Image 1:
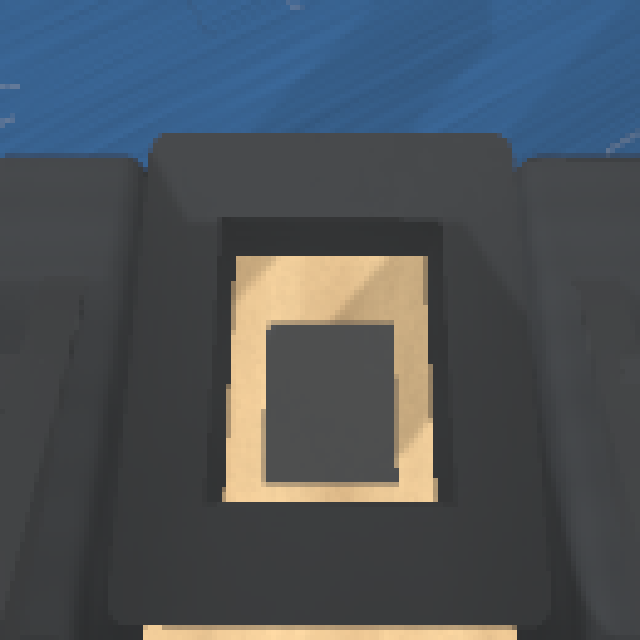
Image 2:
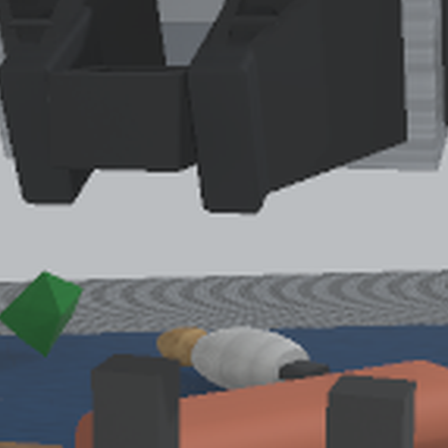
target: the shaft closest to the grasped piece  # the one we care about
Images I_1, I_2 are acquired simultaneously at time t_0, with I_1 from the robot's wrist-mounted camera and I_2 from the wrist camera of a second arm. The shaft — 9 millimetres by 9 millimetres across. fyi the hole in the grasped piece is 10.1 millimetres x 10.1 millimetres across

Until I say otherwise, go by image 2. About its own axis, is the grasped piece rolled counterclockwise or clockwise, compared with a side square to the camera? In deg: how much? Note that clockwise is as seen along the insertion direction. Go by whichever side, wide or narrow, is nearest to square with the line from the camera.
clockwise, 19°
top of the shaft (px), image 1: (330, 400)
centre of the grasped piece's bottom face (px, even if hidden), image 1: (330, 372)
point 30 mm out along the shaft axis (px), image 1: (330, 366)
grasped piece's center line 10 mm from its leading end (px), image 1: (330, 355)
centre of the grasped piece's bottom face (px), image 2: (135, 162)
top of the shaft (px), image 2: (136, 364)
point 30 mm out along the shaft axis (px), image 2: (135, 134)
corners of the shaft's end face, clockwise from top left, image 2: (91, 369), (115, 353), (179, 359), (158, 376)
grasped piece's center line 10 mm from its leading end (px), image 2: (135, 82)
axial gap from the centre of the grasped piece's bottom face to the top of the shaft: 26.5 mm
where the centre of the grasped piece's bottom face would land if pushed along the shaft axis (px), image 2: (136, 364)
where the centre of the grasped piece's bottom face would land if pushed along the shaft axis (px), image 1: (330, 400)
